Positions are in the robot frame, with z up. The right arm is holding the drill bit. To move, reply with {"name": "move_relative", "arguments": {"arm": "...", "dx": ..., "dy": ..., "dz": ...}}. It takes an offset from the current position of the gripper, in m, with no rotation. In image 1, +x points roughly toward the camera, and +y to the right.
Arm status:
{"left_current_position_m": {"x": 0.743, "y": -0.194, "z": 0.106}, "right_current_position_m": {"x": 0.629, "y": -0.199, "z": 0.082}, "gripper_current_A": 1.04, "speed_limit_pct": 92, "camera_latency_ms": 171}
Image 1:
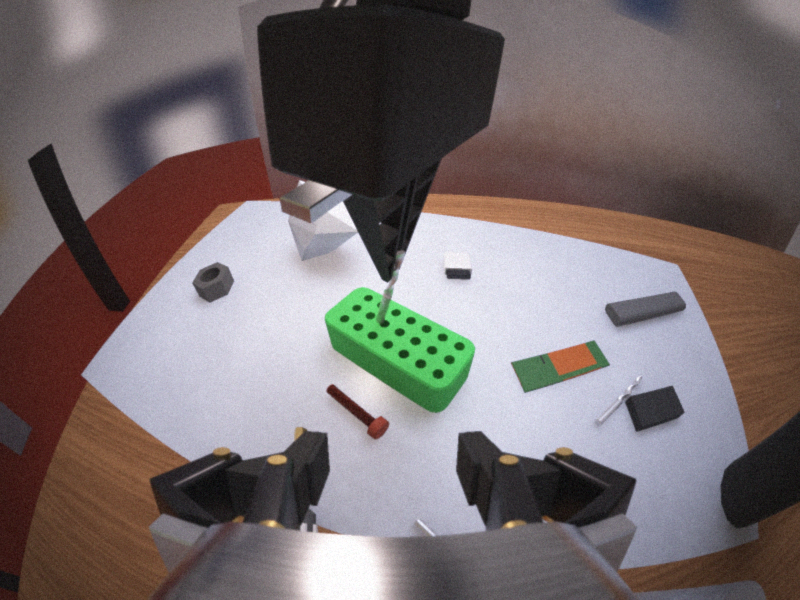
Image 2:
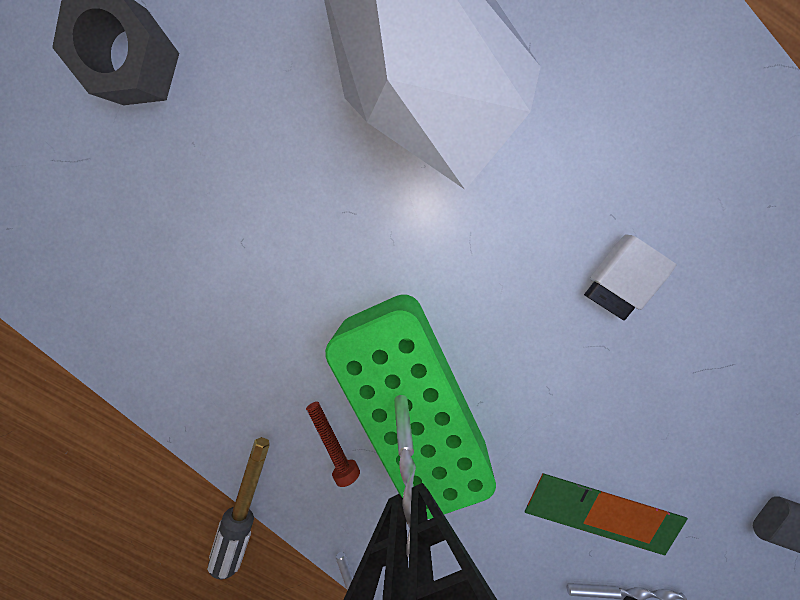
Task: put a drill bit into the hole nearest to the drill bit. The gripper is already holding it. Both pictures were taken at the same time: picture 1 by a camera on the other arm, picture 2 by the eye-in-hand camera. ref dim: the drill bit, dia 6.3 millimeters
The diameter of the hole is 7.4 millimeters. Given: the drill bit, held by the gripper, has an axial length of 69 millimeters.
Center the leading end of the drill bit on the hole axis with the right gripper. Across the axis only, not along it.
{"name": "move_relative", "arguments": {"arm": "right", "dx": 0.002, "dy": 0.003, "dz": 0.000}}
